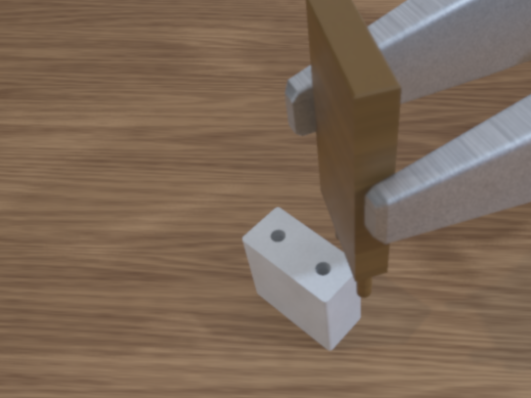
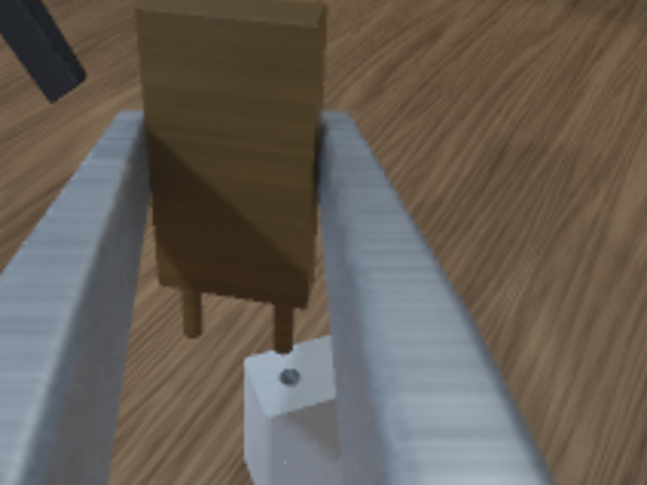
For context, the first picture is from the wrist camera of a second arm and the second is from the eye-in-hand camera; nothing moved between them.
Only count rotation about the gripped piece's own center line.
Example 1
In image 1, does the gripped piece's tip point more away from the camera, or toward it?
away
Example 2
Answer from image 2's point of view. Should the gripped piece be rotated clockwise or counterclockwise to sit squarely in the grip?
counterclockwise
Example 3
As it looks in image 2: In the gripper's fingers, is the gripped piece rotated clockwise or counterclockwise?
clockwise
